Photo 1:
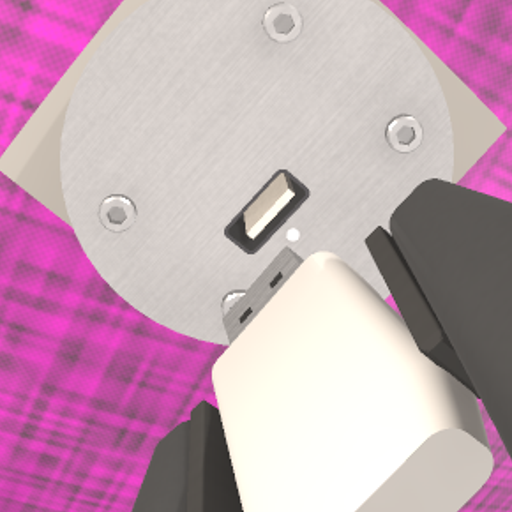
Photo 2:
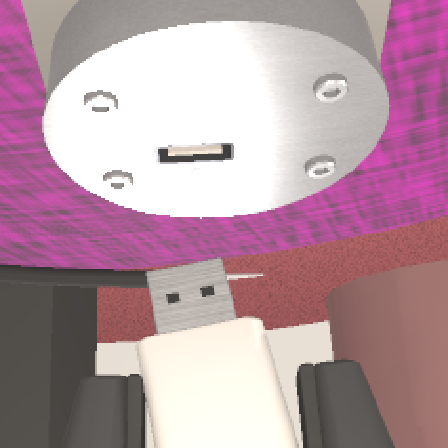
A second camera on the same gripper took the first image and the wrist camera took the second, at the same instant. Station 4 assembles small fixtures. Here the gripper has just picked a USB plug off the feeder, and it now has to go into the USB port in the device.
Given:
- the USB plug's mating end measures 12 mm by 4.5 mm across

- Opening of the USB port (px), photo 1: [266, 212]
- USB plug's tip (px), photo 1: [266, 293]
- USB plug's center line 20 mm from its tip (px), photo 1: [303, 361]
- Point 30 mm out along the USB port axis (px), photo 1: [285, 304]
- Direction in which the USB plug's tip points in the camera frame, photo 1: [-0.10, -0.19, 0.98]
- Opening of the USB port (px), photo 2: [194, 153]
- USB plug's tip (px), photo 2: [184, 269]
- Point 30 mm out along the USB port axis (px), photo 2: [201, 305]
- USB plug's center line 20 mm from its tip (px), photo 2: [210, 380]
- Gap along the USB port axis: 23.3 mm
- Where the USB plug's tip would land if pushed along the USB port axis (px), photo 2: [180, 154]
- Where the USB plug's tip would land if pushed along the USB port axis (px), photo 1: [255, 224]
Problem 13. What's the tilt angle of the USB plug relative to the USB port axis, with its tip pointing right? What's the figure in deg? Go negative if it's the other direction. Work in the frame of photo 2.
-9
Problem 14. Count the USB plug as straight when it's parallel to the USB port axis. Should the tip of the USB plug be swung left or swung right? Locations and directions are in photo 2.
It should be swung right.
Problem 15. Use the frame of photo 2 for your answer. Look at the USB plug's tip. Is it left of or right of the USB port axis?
Left
